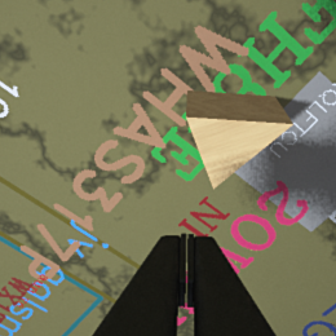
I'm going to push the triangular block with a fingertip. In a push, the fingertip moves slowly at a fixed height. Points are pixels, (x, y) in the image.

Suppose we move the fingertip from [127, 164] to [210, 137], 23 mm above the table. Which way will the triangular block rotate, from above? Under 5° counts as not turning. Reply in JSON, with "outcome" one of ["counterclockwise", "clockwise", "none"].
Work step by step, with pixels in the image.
In the image, it goes mostly right.
The center of mass is at [226, 127]. Projected to the push's height, it's at [227, 131].
The push's line passes through the center of mass.
Pushing right, through the center of mass, slides it with almost no turn.
Answer: {"outcome": "none"}
